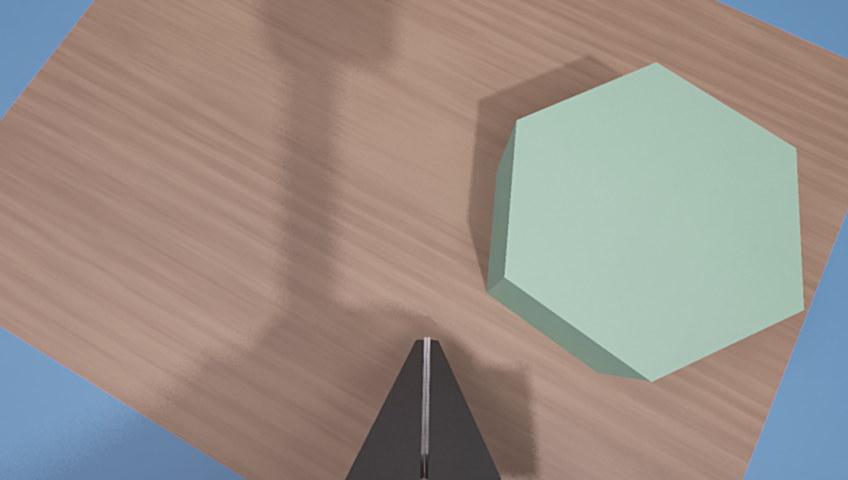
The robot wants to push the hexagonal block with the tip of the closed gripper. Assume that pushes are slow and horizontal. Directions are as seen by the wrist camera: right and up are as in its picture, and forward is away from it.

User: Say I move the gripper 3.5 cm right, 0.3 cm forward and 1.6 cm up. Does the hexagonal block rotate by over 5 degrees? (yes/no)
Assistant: no
